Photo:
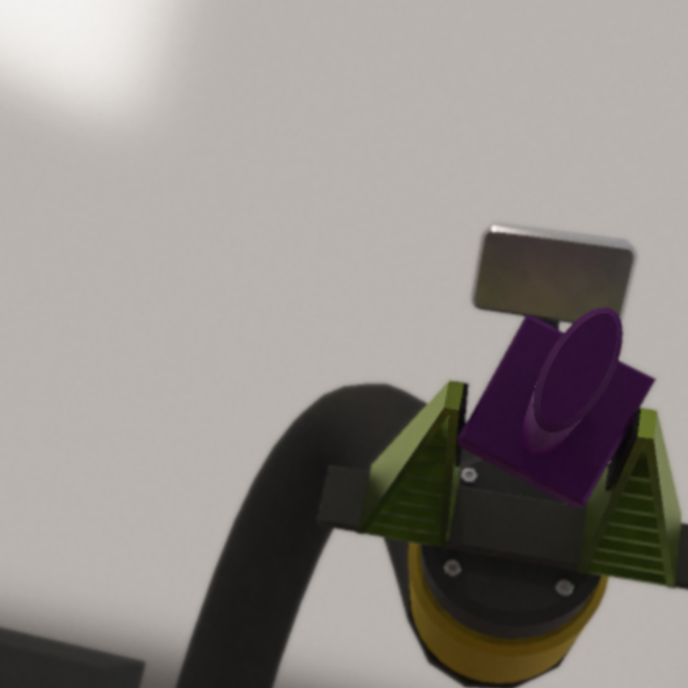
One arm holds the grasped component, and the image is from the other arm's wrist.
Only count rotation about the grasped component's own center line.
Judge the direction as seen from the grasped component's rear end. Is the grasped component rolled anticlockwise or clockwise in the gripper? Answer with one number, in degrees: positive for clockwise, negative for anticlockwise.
-19
